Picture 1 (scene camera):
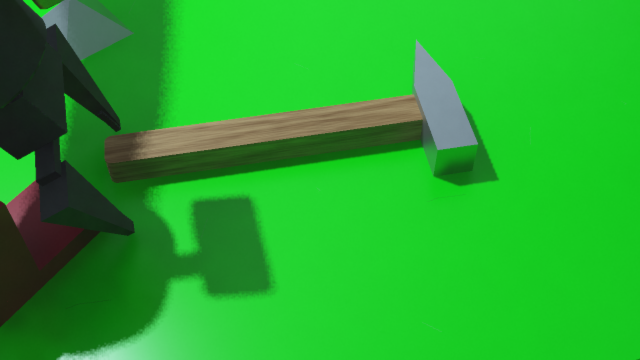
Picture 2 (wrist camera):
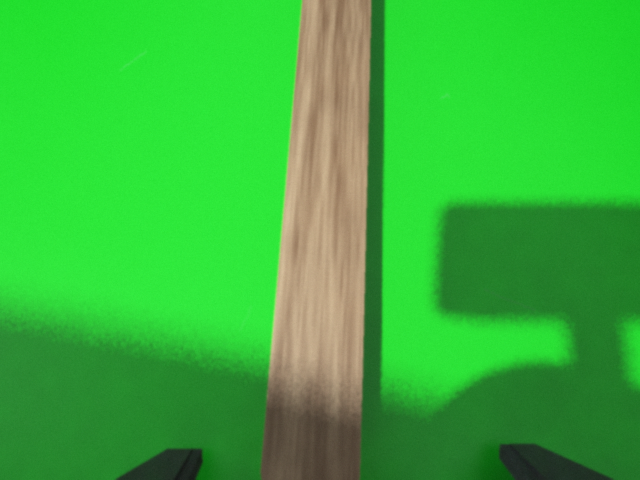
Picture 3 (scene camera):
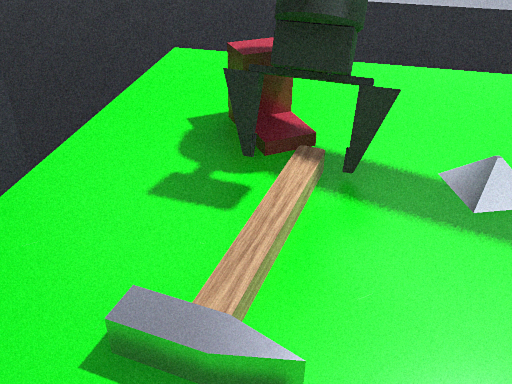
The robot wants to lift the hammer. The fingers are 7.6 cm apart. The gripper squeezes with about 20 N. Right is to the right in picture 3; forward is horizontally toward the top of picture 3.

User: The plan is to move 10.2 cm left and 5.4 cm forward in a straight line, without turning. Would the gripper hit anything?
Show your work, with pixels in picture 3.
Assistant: Path of the gripper's tip: [296, 164] to [181, 133]
Height above the table: 0.5 cm to 0.5 cm
After 1.8 cm, a finger hits the hammer at [322, 166].
Answer: Yes
